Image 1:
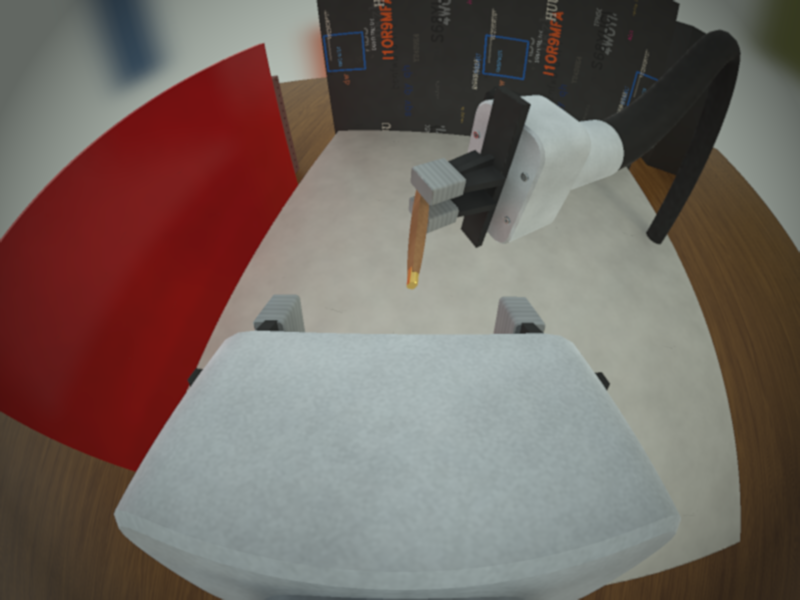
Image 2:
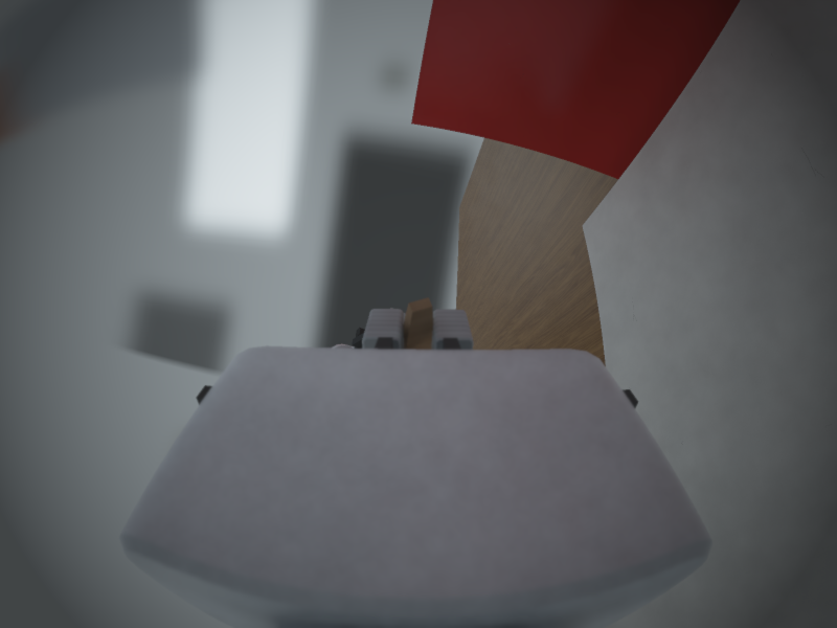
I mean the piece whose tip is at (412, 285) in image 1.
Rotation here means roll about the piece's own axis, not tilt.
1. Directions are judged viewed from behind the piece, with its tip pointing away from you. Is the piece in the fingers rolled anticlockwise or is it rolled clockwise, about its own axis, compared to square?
Anticlockwise
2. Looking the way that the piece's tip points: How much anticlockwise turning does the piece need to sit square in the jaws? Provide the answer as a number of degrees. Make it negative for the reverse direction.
-20
